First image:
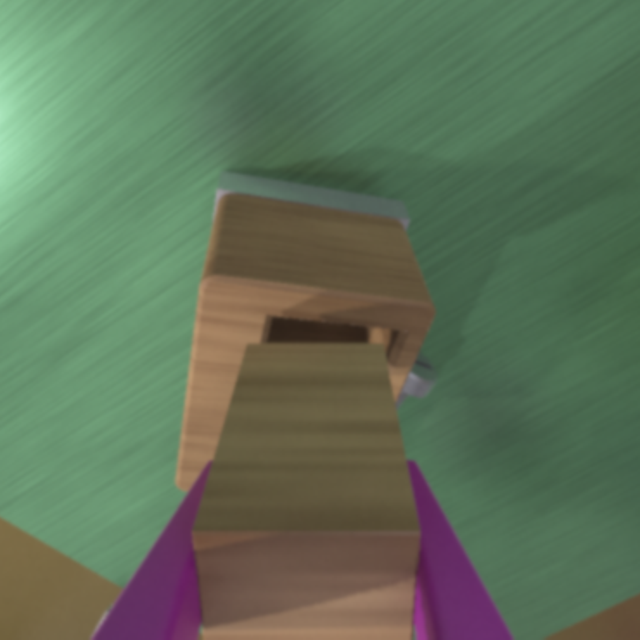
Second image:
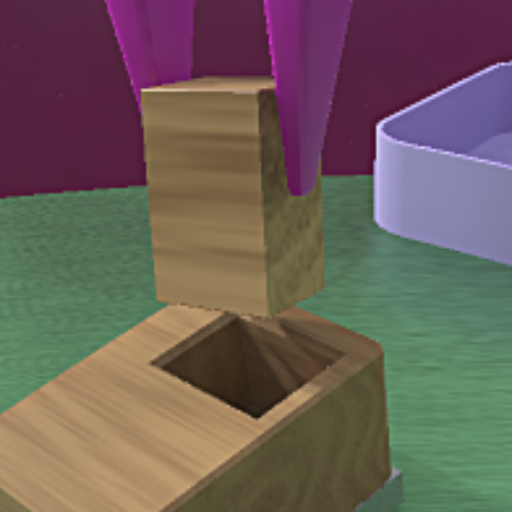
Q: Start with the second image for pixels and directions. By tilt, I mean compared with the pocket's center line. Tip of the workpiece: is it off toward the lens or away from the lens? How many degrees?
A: Toward the lens, 15°

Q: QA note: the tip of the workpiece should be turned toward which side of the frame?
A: Right

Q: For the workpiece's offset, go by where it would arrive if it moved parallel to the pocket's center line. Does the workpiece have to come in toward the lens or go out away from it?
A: in

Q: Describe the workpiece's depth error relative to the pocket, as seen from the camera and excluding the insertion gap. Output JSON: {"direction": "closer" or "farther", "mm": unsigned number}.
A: {"direction": "farther", "mm": 8.3}

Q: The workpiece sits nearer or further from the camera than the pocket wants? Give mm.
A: Further, 8.3 mm.

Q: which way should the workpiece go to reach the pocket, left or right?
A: left

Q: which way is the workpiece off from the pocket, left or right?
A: right
